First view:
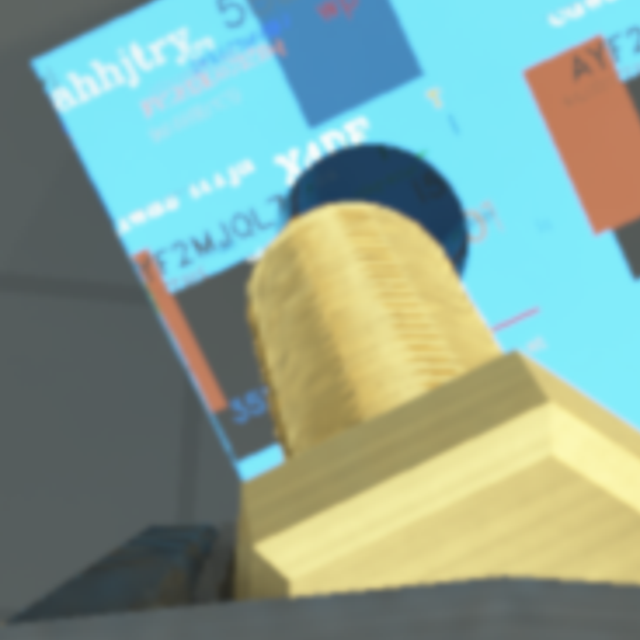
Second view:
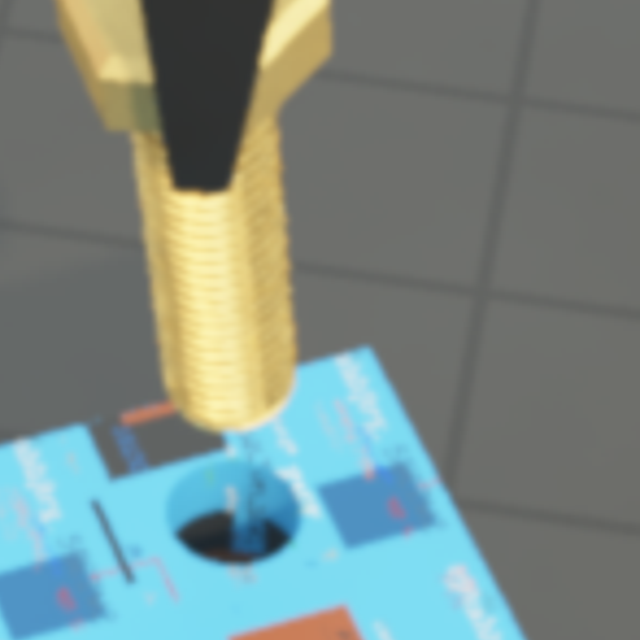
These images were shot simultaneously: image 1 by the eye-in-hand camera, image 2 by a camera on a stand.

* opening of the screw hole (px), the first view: (371, 241)
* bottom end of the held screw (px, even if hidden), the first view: (350, 303)
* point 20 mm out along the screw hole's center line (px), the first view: (361, 271)
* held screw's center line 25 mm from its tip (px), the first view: (380, 375)
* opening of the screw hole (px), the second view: (233, 512)
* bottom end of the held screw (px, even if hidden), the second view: (231, 378)
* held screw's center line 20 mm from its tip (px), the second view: (223, 303)
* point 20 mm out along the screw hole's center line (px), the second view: (237, 427)
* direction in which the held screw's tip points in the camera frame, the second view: [0.10, 0.53, 0.84]
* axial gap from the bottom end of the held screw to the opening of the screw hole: 30.6 mm
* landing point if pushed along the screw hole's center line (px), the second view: (225, 509)
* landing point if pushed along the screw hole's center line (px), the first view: (367, 254)
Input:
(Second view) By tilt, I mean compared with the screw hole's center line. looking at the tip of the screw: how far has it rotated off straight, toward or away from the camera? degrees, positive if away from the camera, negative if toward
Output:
+9°
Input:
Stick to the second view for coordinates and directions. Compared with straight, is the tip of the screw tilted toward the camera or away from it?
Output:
The tip is tilted 9° away from the camera.
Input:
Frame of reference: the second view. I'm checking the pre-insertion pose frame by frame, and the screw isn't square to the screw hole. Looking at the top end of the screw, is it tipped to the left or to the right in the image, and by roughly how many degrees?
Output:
To the left, about 5°
